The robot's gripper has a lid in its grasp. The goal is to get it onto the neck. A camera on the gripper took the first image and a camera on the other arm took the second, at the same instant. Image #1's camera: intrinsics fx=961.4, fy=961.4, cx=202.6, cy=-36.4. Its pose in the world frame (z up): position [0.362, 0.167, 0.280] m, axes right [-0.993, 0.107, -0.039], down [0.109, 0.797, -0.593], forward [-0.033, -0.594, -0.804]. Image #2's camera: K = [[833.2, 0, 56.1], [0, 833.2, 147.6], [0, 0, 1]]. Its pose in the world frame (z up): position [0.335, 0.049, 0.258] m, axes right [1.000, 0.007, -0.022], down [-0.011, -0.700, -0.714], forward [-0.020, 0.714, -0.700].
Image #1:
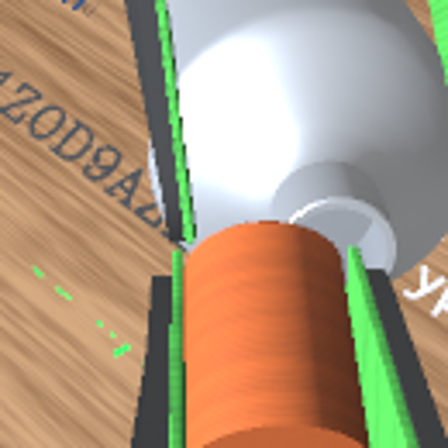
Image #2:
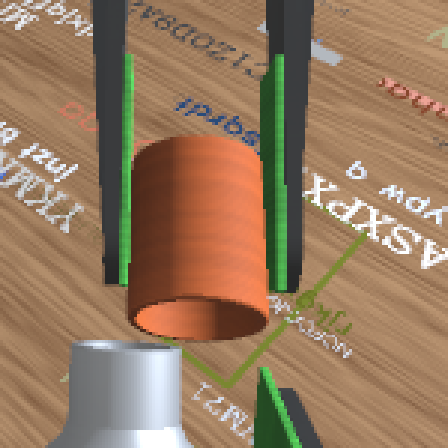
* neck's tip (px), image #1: [337, 253]
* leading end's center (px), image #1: [263, 268]
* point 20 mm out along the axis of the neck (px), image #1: [363, 346]
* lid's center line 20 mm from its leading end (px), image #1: [274, 411]
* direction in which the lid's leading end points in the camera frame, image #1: [-0.02, -0.62, 0.79]
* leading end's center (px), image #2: [196, 321]
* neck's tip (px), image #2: [125, 345]
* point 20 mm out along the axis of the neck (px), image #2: [128, 216]
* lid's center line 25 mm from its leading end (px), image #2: [196, 178]
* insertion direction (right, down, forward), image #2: [-0.04, 0.99, -0.15]
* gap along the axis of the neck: 4.2 mm
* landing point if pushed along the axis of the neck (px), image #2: [196, 349]
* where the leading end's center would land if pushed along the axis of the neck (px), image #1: [261, 251]
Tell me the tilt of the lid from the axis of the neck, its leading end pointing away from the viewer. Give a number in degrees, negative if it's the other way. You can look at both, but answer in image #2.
-22
